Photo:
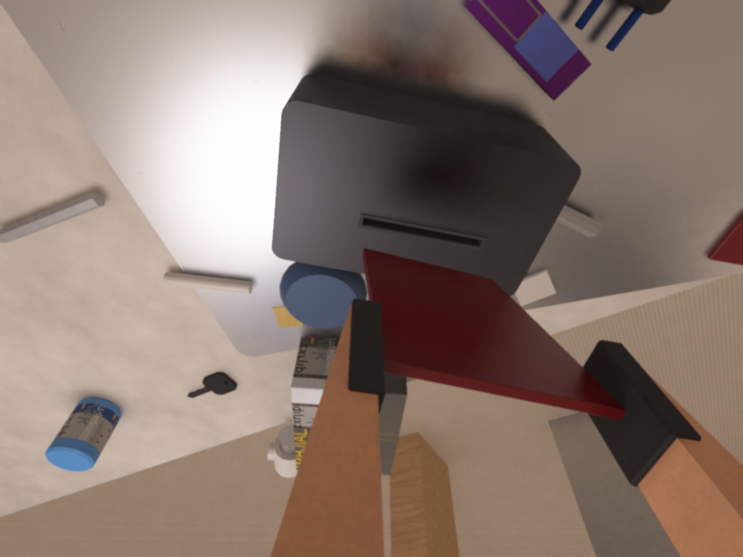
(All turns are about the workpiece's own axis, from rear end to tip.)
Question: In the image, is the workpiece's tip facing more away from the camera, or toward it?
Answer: away

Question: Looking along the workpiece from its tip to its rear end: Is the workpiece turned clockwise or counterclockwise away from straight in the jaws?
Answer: counterclockwise

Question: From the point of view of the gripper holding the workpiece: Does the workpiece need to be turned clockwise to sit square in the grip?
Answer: no
